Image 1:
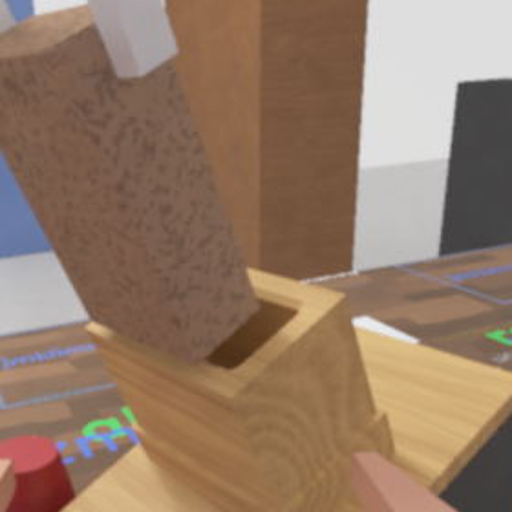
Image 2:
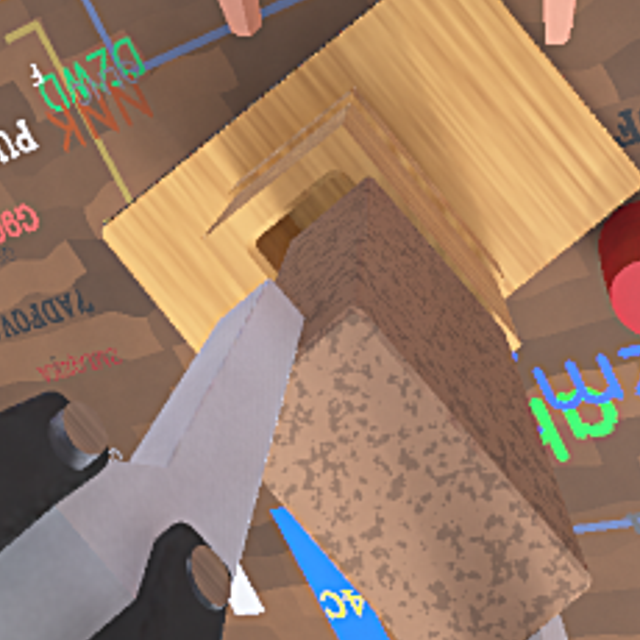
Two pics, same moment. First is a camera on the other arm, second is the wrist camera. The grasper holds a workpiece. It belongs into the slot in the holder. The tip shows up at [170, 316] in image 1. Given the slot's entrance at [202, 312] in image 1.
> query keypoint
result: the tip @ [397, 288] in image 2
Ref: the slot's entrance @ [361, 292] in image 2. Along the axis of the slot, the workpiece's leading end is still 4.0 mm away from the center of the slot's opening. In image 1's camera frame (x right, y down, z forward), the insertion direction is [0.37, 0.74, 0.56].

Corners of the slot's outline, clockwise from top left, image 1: [119, 318], [180, 269], [300, 305], [231, 367]
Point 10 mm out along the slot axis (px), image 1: [192, 286]
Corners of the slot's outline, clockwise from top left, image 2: [250, 244], [337, 174], [472, 339], [385, 410]
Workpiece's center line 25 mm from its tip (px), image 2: [399, 329]
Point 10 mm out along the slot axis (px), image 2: [359, 307]
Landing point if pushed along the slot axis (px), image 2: [397, 283]
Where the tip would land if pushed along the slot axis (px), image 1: [174, 326]

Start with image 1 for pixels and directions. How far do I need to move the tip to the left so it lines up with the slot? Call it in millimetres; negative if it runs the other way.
-9.6

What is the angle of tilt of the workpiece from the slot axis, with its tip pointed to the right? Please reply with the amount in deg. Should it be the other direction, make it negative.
0

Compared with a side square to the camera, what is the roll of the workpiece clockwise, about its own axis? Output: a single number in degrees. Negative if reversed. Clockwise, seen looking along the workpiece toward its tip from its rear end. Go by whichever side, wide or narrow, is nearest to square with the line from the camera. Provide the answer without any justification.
-29

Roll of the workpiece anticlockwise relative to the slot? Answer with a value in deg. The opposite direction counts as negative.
+1

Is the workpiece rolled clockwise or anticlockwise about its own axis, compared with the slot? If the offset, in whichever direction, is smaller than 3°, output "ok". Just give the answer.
ok

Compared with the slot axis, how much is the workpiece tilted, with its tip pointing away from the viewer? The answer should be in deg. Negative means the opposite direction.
0
